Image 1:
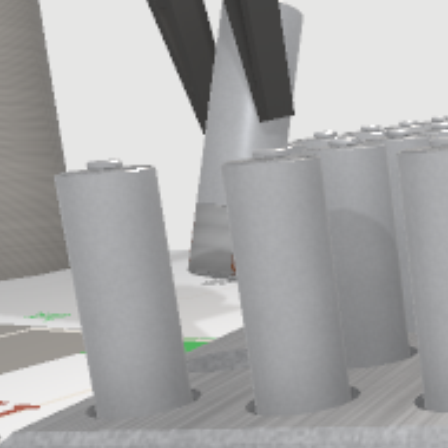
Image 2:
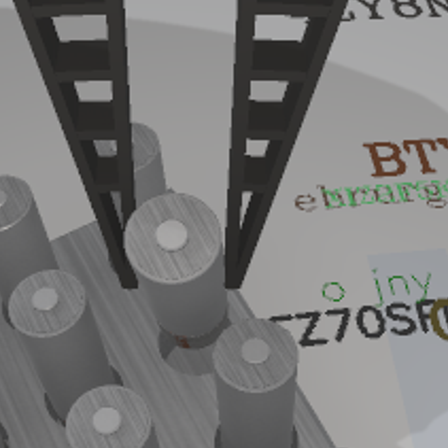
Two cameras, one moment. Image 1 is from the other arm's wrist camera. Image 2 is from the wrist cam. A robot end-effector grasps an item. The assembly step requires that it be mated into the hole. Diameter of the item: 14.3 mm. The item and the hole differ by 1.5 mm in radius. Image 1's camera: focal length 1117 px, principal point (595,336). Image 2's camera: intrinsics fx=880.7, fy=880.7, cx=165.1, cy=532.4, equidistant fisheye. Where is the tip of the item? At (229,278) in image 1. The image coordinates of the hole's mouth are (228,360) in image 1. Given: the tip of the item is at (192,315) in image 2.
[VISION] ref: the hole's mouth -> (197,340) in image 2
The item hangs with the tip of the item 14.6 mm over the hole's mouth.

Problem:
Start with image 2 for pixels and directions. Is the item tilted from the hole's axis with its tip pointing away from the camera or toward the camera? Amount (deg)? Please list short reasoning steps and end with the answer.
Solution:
Tip at (192,315)
50 mm back along its center line: (172,236)
If it were straight, that would be at (168,146)
The difference has a component of 79.1 px toward the camera
At about 5.02 px/mm, that's 79.1 / 5.02 = 15.8 mm
Its top leans asin(15.8 / 50) = 18° that way, so its tip points away from the camera
Answer: away, 18 degrees
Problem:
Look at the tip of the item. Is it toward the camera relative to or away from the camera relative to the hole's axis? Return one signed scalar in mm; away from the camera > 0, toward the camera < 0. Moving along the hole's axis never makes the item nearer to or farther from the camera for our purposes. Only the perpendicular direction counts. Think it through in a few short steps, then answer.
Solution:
Image 2: tip at (192,315), hole at (197,340)
Image 1: tip at (229,278), hole at (228,360)
Let g be the gap along the axis, d the offset away from image 2's camera, and s the offset to the right in image 2
s ≈ -0.3 mm
In image 2 it looks 5.2 mm out along the axis: 0.51 g + 0.86 d = 5.2
In image 1 it looks 14.6 mm out along the axis: 0.98 g - 0.13 d + 0.16 s = 14.6
Solving: g = 14.6 mm, d = -2.6 mm
Answer: -2.6
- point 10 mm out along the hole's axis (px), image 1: (220,306)
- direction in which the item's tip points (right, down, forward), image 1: [-0.11, 0.99, -0.04]
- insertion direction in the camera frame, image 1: [0.07, 0.97, 0.22]
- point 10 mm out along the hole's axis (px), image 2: (194,316)
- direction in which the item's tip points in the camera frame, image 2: [0.09, -0.01, 1.00]
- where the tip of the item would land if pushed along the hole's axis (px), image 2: (197,350)
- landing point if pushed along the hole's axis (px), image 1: (240,356)
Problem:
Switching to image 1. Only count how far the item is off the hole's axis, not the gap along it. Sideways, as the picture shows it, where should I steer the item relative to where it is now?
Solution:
Further left
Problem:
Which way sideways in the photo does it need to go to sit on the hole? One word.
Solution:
left
